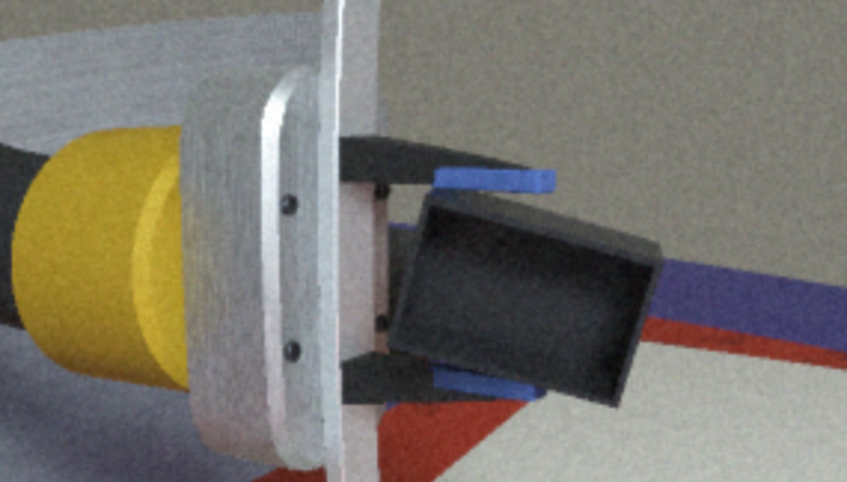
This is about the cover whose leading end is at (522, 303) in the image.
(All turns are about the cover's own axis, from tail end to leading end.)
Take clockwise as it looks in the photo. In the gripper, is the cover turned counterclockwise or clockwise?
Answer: Clockwise
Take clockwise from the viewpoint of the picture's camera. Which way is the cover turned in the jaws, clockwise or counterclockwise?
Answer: Clockwise
